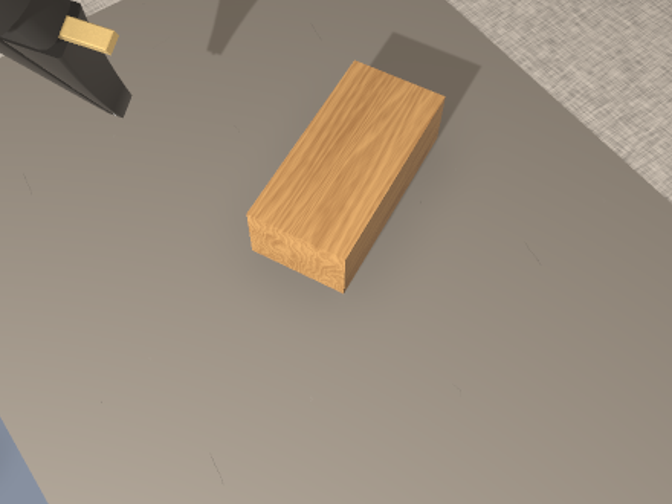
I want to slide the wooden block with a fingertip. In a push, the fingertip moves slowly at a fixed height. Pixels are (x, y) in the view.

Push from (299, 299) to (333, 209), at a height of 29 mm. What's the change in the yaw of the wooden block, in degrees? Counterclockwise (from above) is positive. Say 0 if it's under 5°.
0
